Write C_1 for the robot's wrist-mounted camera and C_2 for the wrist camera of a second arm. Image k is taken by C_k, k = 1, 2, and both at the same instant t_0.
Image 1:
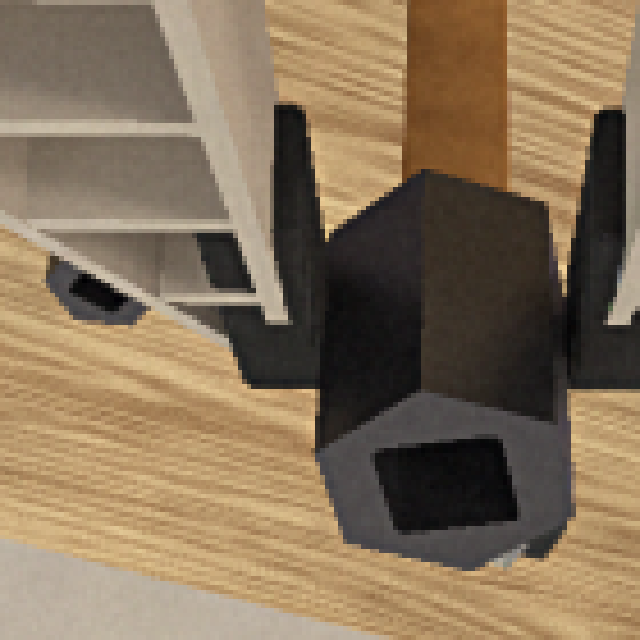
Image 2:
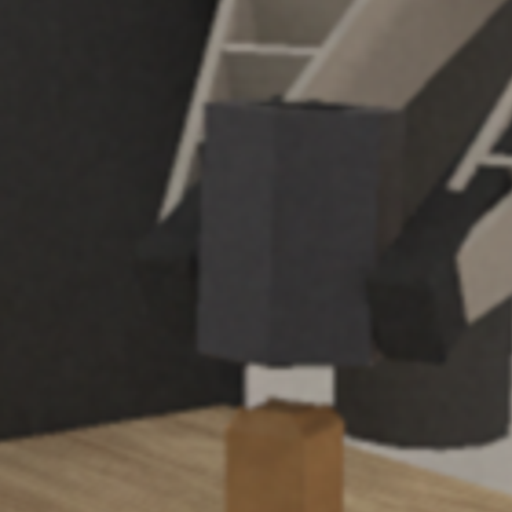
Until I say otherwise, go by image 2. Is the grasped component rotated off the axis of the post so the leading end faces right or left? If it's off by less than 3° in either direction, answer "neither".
neither
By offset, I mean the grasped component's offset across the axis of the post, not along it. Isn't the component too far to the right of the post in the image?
Yes
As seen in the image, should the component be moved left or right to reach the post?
Left
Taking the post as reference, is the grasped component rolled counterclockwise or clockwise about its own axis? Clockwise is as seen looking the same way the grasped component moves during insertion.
Counterclockwise
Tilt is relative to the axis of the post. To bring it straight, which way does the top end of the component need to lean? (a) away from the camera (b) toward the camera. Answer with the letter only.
b
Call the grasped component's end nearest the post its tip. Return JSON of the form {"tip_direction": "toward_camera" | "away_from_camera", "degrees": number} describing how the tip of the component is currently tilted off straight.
{"tip_direction": "toward_camera", "degrees": 2}
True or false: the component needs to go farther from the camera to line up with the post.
False
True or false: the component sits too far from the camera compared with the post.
True
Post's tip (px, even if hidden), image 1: (455, 255)
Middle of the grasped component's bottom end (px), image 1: (448, 262)
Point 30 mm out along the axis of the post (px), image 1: (453, 523)
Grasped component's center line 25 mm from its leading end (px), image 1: (447, 482)
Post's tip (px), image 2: (285, 406)
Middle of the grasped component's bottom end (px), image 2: (297, 352)
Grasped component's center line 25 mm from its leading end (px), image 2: (306, 109)
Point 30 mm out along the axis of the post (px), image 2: (288, 111)
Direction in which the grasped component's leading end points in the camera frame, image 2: [-0.05, 0.98, 0.21]
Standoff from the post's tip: 5 mm
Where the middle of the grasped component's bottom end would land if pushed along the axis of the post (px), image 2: (296, 398)
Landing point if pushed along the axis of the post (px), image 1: (448, 223)
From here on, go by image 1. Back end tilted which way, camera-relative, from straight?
Toward the camera.
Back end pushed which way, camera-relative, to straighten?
Away from the camera.
